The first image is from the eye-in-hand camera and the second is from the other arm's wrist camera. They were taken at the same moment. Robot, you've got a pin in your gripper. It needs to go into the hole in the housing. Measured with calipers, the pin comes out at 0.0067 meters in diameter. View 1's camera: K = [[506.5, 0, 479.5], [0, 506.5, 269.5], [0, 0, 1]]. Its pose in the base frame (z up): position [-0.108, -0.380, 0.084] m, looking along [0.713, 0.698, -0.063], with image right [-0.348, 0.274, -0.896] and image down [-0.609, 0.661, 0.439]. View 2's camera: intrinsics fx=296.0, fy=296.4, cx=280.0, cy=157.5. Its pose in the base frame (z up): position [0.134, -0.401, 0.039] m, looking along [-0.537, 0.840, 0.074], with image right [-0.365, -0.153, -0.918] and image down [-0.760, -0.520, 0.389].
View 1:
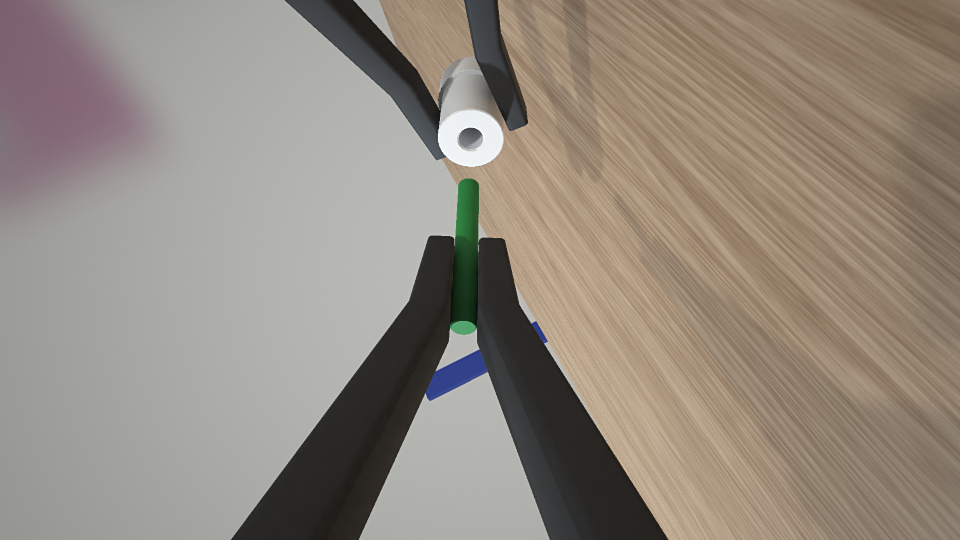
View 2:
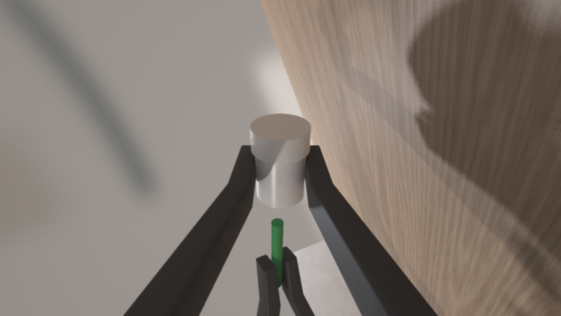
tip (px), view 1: (468, 185)
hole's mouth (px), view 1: (471, 139)
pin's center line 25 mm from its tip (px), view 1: (466, 242)
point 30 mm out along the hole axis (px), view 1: (469, 194)
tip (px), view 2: (277, 222)
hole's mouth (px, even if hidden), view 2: (280, 193)
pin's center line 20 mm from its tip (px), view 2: (277, 247)
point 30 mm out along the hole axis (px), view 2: (280, 237)
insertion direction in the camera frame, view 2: [0.00, -0.85, -0.53]
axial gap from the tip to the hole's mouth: 21.7 mm
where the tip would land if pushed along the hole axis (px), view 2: (277, 189)
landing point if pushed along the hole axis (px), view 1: (470, 147)

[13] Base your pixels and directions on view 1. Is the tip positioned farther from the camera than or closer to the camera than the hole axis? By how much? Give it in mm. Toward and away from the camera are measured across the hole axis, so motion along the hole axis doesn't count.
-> 3.2 mm farther

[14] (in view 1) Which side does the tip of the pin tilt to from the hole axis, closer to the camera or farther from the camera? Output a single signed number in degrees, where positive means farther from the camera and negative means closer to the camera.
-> -2

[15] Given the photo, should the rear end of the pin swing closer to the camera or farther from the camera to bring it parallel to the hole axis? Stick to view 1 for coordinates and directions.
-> closer

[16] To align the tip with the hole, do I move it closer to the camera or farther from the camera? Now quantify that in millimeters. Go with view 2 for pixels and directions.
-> 2.8 mm closer

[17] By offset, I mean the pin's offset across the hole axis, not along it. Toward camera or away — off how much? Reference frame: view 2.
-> 2.8 mm away from the camera.
